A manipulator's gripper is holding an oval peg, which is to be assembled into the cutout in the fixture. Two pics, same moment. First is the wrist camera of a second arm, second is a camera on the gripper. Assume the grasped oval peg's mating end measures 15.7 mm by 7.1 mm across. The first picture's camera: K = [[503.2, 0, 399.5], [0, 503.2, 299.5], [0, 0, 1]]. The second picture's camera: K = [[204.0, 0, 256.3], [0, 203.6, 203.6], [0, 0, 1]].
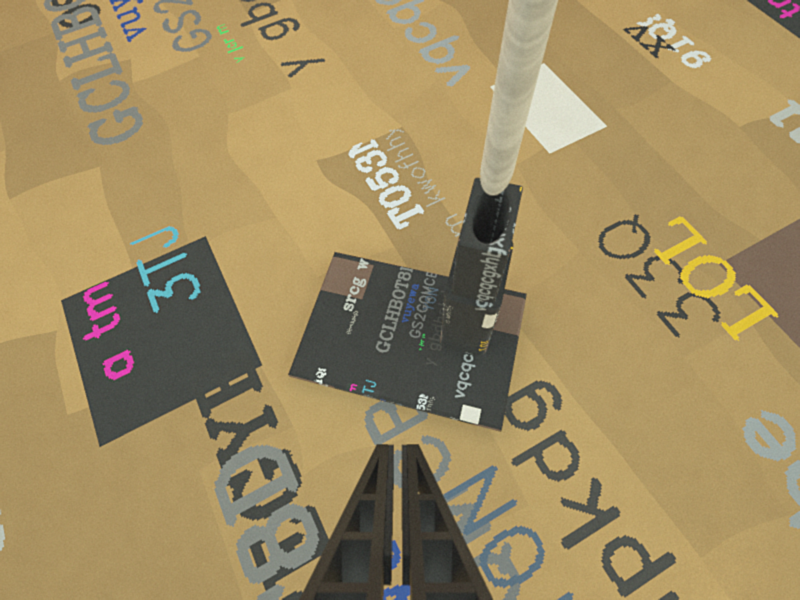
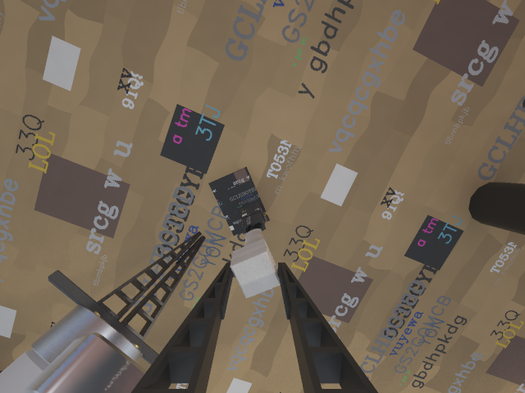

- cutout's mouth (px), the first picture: x=491, y=213
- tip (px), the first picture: x=497, y=166
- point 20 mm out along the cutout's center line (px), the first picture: x=503, y=157
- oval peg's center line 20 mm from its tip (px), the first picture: x=513, y=92
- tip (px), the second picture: x=253, y=233
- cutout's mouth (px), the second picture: x=253, y=228
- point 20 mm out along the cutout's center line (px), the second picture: x=254, y=234
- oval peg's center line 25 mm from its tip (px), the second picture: x=254, y=243
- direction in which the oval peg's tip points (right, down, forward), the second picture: [-0.04, -0.19, 0.98]
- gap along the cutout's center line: 17.3 mm
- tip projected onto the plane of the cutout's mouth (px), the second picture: x=253, y=227
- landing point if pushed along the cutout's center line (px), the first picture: x=488, y=213
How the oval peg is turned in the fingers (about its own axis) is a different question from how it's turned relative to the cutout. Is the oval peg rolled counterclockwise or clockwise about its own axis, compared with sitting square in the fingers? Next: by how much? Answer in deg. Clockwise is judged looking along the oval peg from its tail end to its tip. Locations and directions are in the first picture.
counterclockwise, 23°
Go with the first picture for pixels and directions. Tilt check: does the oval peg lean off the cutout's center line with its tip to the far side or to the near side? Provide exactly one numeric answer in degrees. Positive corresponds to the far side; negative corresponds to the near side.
0
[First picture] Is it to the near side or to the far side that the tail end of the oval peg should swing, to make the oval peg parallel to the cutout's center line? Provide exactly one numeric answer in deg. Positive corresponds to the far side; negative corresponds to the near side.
0
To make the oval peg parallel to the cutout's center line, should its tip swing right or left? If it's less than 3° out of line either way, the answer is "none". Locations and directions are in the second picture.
none
